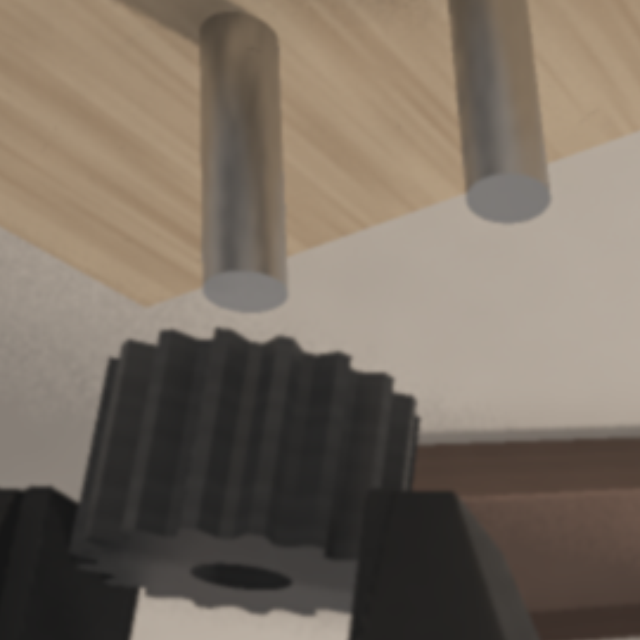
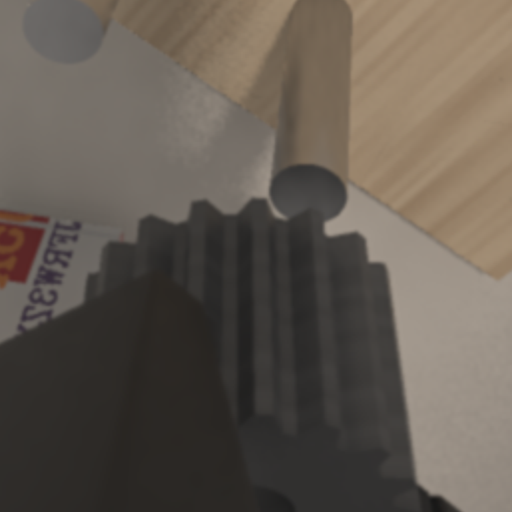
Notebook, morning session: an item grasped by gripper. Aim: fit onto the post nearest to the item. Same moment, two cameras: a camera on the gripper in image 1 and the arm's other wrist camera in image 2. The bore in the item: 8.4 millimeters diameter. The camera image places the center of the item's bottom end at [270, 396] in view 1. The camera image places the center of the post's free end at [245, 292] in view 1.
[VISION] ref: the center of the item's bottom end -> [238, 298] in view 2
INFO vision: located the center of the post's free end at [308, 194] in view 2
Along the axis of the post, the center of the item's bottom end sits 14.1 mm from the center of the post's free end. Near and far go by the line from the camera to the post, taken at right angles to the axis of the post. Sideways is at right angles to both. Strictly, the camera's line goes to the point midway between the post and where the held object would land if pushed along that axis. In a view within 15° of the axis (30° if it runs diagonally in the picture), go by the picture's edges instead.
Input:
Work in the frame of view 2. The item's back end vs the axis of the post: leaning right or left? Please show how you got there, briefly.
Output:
Leading end at [238, 298]
10 mm back along its center line: [238, 410]
If it were straight, that would be at [224, 399]
The difference has a component of 15.3 px right
At about 12.56 px/mm, that's 15.3 / 12.56 = 1.2 mm
Its back end leans asin(1.2 / 10) = 7° that way, so its leading end points left
Answer: right
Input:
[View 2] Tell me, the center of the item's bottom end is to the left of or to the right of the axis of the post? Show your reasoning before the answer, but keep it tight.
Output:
Leading end at [238, 298], post at [308, 194]
Gap along the axis ≈ 14.1 mm
Pushed straight on, it lands at [254, 185]
Its miss has a component of 54.1 px left
Scale that way ≈ 10.04 px/mm
Offset = 54.1 / 10.04 = 5.4 mm
Answer: left
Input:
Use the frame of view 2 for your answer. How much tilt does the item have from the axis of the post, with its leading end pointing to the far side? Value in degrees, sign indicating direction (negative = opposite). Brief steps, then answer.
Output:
If it were straight, the item would be seen about 48° from end-on
It's seen about 56° from end-on
Its back end leans 56 - 48 = 8° to the far side, so its leading end points to the near side
Answer: -8
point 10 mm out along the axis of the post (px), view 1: [248, 381]
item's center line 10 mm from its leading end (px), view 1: [254, 496]
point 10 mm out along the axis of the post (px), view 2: [302, 272]
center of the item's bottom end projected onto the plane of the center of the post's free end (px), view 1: [266, 265]
